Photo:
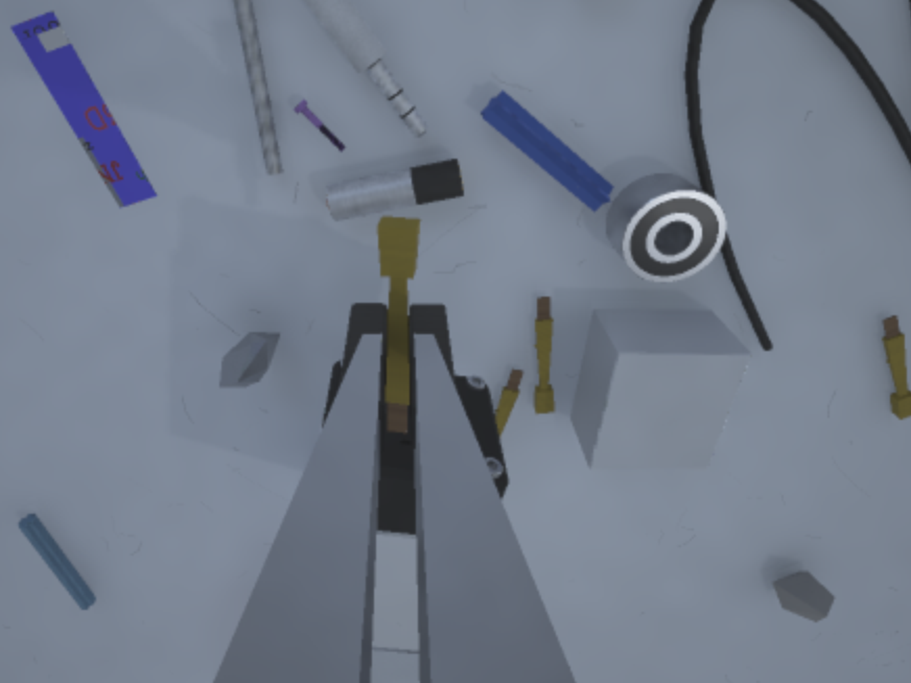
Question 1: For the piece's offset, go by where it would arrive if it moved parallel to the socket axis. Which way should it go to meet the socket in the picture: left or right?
Right

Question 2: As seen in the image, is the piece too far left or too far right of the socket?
Too far left

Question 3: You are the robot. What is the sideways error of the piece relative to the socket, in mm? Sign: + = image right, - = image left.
-4.4 mm

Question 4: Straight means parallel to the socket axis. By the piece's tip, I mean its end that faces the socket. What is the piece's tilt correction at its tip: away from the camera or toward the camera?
The tip needs 2° toward the camera.

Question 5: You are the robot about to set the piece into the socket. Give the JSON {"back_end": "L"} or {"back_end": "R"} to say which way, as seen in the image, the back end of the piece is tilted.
{"back_end": "L"}

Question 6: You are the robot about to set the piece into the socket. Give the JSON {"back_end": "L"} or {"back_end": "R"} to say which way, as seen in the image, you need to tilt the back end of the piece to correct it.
{"back_end": "R"}
